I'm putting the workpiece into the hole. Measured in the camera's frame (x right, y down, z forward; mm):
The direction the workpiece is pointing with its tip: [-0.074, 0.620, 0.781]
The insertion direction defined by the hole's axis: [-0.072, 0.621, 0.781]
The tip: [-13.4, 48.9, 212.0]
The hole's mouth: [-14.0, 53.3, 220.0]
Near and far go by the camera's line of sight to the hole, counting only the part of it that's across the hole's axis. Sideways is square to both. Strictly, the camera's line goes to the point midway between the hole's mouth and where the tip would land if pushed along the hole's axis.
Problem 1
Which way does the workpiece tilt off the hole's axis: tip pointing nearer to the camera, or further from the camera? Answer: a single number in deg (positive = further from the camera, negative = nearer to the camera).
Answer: 0

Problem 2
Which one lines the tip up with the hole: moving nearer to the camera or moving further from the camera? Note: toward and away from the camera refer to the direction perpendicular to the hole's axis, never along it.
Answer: further

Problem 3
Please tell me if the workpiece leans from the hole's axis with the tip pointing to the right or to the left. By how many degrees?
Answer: 0°
